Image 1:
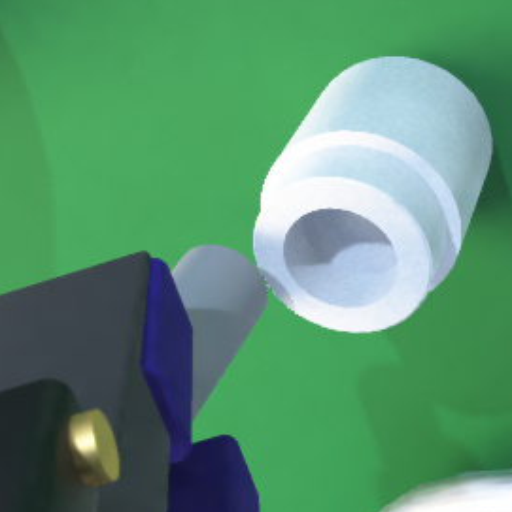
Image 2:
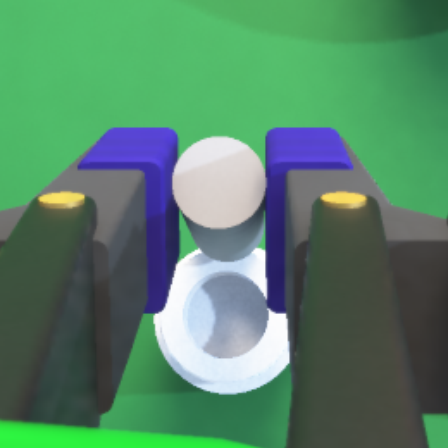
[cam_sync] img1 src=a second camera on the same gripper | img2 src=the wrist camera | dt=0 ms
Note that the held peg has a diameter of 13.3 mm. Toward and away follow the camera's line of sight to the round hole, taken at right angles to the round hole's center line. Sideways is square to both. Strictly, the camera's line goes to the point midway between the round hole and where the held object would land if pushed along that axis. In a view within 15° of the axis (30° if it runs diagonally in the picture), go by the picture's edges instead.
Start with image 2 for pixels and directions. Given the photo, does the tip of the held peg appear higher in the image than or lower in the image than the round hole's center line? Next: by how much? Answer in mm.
Higher, 15.7 mm

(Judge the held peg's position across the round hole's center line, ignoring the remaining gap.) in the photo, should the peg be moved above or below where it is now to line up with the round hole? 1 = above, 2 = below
2

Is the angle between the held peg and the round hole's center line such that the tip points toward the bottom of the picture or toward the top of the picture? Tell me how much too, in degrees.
Down, 1°

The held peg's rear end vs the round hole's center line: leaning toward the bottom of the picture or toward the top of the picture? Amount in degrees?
Up, 1°

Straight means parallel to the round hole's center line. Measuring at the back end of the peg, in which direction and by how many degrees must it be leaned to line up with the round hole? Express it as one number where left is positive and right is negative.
+2°
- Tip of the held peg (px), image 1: (221, 286)
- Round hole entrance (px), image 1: (339, 259)
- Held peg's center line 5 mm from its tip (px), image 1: (207, 306)
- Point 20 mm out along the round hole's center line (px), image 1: (293, 349)
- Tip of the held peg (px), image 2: (227, 225)
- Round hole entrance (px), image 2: (225, 314)
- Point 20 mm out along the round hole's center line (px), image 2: (217, 308)
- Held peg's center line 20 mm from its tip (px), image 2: (223, 206)
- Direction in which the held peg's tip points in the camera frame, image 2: [0.00, 0.24, 0.97]
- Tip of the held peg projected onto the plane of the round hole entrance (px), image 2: (229, 229)
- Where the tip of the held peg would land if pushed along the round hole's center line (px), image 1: (234, 266)

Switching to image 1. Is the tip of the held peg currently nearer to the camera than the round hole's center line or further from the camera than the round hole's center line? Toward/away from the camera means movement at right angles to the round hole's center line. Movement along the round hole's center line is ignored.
Further

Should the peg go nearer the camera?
Yes

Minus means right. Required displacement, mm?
-11.9 mm

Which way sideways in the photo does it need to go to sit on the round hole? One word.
right
